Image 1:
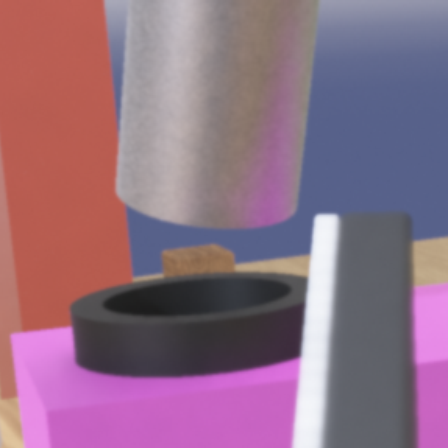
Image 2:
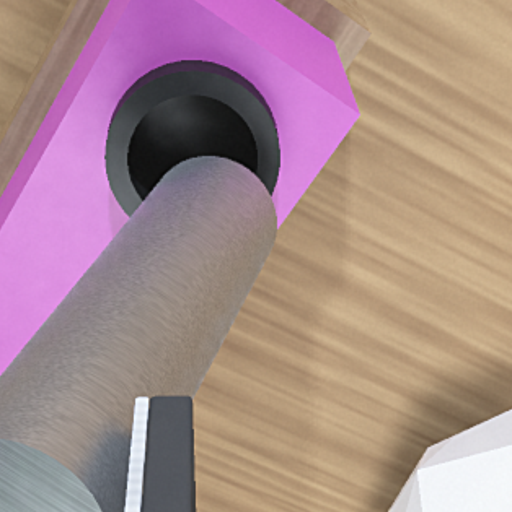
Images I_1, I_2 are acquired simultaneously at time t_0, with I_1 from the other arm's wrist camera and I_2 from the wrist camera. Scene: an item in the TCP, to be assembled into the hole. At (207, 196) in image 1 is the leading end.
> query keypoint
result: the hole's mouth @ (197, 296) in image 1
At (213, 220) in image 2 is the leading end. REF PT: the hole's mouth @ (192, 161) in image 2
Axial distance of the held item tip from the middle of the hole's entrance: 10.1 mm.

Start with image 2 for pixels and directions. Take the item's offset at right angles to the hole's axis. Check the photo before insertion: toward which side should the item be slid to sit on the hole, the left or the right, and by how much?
The left, 3 mm

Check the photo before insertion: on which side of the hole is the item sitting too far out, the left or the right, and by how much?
The right, 3 mm

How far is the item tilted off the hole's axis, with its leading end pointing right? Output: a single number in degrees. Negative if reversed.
15

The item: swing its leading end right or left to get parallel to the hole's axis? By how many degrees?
15° left

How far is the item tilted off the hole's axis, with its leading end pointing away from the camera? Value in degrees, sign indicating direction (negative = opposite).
1

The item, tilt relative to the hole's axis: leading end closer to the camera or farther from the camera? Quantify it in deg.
1° farther

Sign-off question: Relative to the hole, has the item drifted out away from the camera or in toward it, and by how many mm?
Out away from the camera, 6 mm
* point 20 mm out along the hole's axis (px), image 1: (180, 115)
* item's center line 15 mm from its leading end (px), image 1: (218, 67)
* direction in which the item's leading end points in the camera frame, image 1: [-0.13, 0.90, 0.42]
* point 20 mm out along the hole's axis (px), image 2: (192, 209)
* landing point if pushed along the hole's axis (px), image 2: (212, 196)
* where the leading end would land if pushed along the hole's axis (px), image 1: (215, 284)
